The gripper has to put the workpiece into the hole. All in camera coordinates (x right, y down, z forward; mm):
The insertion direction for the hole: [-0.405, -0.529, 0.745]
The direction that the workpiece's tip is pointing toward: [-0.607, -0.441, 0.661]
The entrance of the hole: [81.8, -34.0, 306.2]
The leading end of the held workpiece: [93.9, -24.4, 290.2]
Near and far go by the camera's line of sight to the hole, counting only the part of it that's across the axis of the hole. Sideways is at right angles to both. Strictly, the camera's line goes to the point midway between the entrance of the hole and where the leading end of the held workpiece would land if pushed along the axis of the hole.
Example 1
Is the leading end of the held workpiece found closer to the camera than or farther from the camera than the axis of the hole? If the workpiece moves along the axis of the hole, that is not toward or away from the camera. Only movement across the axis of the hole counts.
Farther
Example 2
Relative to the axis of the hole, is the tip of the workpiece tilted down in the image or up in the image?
Down
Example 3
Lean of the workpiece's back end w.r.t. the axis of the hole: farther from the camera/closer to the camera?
Farther
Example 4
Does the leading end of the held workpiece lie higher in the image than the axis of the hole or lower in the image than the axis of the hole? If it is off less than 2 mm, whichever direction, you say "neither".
Higher
